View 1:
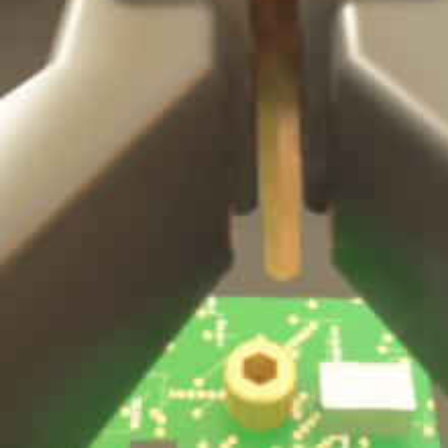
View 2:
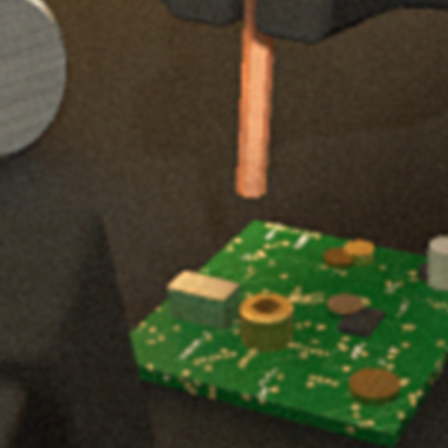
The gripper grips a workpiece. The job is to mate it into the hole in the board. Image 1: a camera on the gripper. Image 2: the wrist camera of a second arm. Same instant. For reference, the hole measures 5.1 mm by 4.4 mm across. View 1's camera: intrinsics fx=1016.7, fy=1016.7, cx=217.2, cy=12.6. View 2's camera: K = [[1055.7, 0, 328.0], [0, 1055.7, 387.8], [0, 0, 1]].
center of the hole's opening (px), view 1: (259, 368)
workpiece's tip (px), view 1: (282, 265)
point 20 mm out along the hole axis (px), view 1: (262, 257)
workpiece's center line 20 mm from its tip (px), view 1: (279, 145)
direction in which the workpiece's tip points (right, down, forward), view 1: [0.06, 0.74, 0.66]
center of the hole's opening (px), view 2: (266, 306)
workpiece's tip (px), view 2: (251, 193)
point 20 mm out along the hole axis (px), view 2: (262, 192)
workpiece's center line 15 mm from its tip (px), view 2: (255, 96)
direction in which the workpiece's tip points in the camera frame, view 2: [-0.09, 0.85, 0.52]
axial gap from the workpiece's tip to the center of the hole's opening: 19.3 mm
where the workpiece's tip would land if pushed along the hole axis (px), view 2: (255, 301)
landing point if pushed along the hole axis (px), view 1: (278, 372)
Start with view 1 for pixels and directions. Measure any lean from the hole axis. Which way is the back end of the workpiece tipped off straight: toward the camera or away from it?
The back end is tipped toward the camera.
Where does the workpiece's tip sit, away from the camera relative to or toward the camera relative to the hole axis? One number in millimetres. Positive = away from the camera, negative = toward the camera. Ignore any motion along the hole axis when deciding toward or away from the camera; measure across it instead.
-0.4
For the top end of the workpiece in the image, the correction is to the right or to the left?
right
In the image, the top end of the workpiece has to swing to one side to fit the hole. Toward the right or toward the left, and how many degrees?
Toward the right, 2°
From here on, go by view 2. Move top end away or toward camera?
toward
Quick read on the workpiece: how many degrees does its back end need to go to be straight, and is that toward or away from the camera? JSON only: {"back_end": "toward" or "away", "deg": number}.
{"back_end": "toward", "deg": 4}
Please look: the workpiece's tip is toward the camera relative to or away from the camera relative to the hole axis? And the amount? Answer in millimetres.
1.4 mm away
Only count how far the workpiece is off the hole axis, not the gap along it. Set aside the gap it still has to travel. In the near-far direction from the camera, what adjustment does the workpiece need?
Move it nearer the camera.
